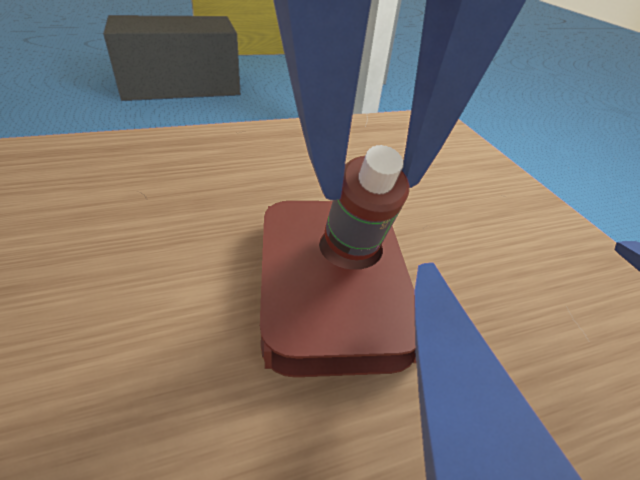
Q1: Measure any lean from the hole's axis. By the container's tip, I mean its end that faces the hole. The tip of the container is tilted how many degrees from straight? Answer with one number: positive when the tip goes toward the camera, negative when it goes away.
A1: -16°

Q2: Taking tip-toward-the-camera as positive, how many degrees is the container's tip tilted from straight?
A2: -16 degrees

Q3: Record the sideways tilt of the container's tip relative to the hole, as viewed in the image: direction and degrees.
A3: Left, 7°

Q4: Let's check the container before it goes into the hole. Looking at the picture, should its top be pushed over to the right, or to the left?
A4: Left
